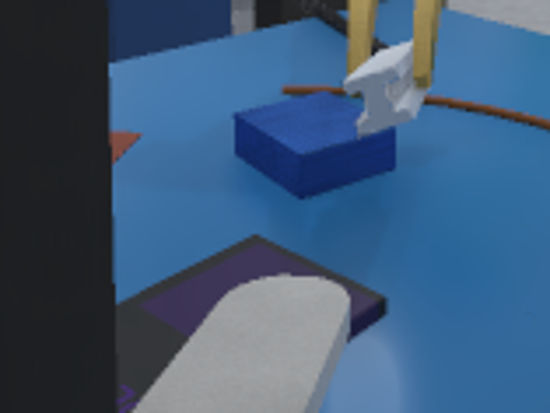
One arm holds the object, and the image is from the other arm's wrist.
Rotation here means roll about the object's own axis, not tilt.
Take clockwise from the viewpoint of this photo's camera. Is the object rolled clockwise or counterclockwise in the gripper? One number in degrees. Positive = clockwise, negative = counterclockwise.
-10
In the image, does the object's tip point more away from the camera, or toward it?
toward
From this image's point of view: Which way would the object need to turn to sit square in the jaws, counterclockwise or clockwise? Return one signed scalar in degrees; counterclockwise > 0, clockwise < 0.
-10
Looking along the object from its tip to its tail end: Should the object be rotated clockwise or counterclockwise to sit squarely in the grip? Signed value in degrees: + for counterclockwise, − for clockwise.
-10
